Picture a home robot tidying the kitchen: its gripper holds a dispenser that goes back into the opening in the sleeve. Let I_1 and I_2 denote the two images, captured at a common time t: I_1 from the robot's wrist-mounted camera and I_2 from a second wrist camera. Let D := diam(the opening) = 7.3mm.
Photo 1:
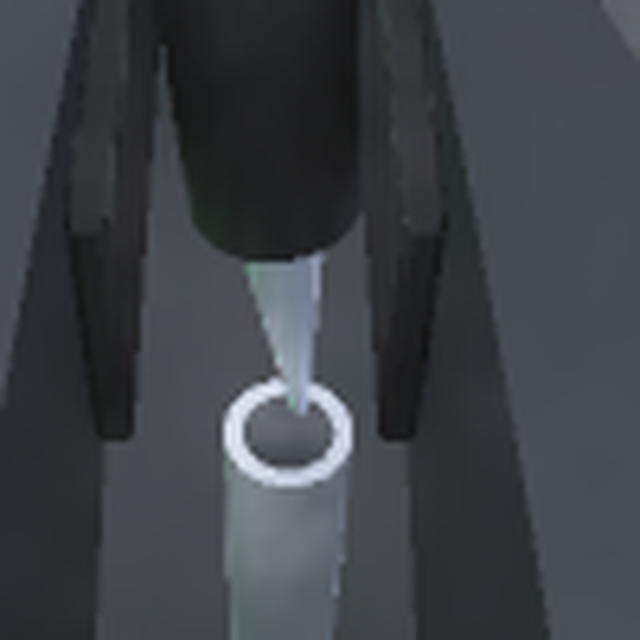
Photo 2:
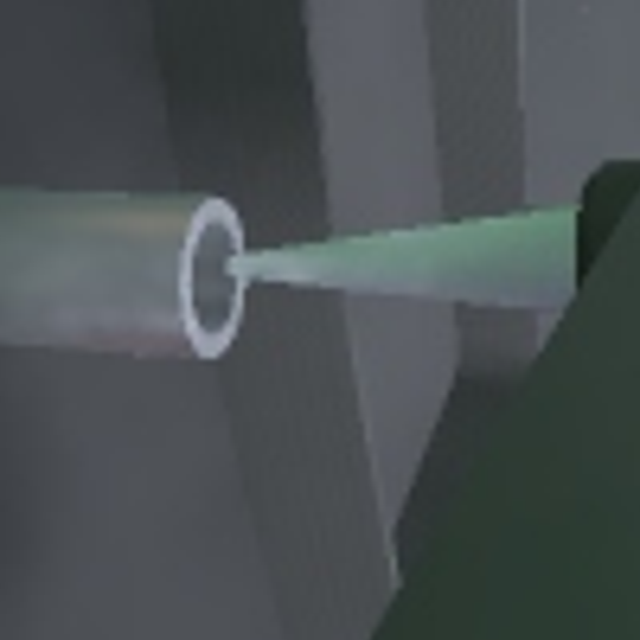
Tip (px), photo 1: [299, 407]
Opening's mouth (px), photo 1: [288, 431]
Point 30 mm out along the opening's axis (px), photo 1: [296, 171]
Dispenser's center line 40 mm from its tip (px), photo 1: [259, 31]
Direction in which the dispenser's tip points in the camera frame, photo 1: [0.08, 0.77, 0.64]
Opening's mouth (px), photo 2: [214, 277]
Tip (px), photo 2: [231, 266]
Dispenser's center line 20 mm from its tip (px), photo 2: [524, 260]
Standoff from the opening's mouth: 0.2 mm
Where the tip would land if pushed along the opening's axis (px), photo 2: [228, 265]
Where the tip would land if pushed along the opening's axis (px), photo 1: [299, 409]
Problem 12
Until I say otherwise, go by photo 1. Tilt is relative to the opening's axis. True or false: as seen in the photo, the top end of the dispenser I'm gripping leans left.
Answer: True
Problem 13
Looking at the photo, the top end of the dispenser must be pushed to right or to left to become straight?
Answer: right
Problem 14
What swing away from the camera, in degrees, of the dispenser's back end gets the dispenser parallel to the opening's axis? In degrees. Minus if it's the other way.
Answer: 0
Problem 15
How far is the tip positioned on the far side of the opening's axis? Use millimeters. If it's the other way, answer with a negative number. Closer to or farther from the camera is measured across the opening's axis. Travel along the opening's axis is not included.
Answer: +2.2
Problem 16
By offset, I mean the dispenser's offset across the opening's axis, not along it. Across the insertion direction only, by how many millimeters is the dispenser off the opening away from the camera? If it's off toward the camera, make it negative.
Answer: +2.2 mm
